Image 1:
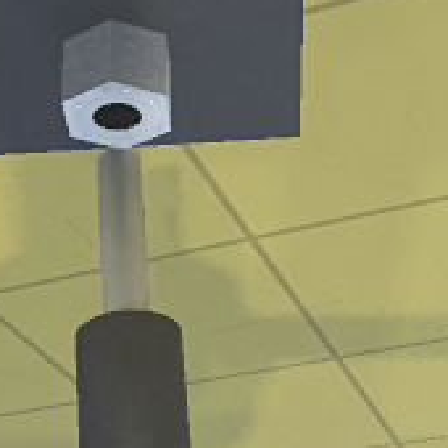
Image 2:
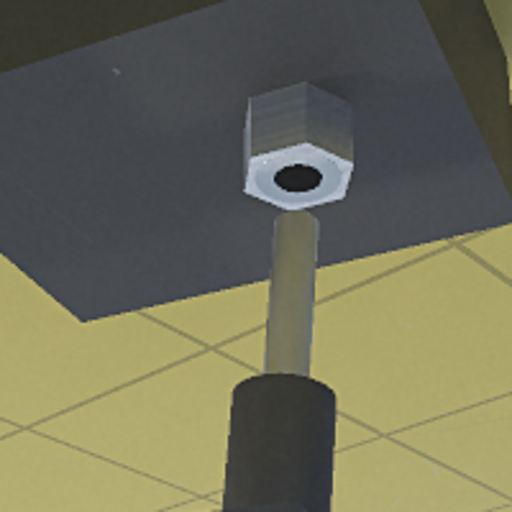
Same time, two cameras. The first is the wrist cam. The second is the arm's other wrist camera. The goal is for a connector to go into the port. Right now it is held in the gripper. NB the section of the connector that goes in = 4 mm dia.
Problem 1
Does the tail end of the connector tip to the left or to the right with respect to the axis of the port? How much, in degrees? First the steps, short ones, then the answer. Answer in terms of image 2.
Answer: Tip at (297, 218)
20 mm back along its center line: (282, 419)
If it were straight, that would be at (300, 422)
The difference has a component of 17.6 px to the left
At about 11.96 px/mm, that's 17.6 / 11.96 = 1.5 mm
Its tail end leans asin(1.5 / 20) = 4° that way, so its tip points to the right
Final answer: Left, 4°

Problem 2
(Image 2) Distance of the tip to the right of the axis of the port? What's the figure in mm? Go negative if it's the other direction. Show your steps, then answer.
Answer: Tip at (297, 218), port at (298, 178)
Gap along the axis ≈ 4.3 mm
Pushed straight in, it lands at (296, 178)
Its miss has a component of 1.9 px to the left
Scale that way ≈ 11.06 px/mm
Offset = 1.9 / 11.06 = 0.2 mm
Final answer: -0.2

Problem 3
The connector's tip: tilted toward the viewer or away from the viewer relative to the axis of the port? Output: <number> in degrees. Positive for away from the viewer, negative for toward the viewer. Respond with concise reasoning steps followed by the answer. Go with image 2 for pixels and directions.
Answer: Tip at (297, 218)
20 mm back along its center line: (282, 419)
If it were straight, that would be at (300, 422)
The difference has a component of 2.9 px toward the viewer
At about 4.96 px/mm, that's 2.9 / 4.96 = 0.6 mm
Its tail end leans asin(0.6 / 20) = 2° that way, so its tip points away from the viewer
Final answer: 2
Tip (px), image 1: (118, 156)
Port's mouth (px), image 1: (117, 116)
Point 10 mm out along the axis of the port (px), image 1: (117, 214)
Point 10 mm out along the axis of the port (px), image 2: (300, 274)
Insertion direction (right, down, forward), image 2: [0.00, -0.93, 0.37]
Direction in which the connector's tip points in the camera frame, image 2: [0.07, -0.92, 0.39]
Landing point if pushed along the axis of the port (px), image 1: (118, 115)

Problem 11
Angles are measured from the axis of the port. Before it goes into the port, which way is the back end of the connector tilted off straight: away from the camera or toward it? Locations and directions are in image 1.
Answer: The back end is tilted 4° toward the camera.
